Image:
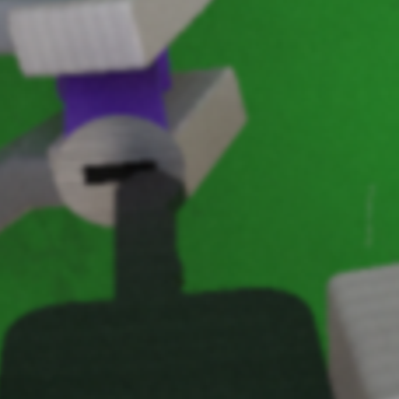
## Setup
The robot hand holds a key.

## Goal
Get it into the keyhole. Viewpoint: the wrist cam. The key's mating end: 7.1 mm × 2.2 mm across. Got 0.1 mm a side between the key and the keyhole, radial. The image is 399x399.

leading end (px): (150, 179)
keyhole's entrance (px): (120, 172)
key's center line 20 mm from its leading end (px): (156, 290)
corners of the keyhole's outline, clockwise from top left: (81, 165), (156, 158), (158, 179), (84, 186)
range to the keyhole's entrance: 12.7 cm
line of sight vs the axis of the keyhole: 29 degrees
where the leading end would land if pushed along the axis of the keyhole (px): (150, 178)
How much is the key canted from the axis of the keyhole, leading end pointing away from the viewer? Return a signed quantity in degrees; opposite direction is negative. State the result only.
0
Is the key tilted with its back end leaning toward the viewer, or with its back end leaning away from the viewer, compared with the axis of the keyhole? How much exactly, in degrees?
0 degrees
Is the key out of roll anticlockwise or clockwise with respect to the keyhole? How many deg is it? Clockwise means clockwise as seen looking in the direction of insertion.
0 degrees
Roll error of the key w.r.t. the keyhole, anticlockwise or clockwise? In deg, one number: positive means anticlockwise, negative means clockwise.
0
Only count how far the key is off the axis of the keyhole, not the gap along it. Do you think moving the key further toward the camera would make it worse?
No
